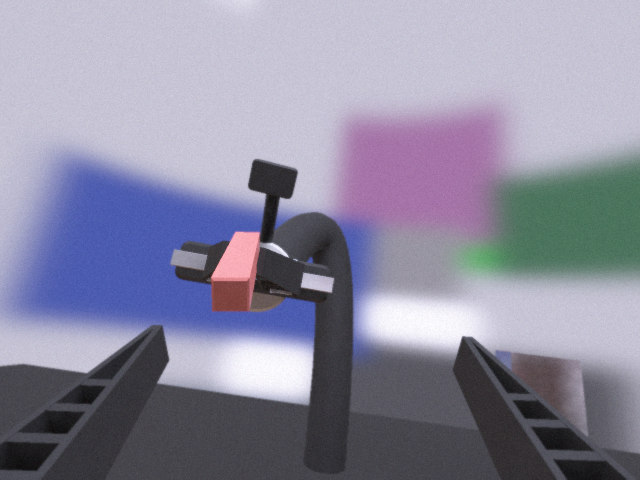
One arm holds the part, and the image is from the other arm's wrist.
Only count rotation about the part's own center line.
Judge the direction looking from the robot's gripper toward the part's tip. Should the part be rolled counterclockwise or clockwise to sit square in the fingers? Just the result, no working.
counterclockwise

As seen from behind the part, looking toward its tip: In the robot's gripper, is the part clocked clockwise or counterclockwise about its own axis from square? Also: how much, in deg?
clockwise, 8.8°

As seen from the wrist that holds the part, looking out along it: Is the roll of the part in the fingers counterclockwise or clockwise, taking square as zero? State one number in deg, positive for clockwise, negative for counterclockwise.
8.8

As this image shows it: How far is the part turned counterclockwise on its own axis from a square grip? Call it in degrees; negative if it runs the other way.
8.8
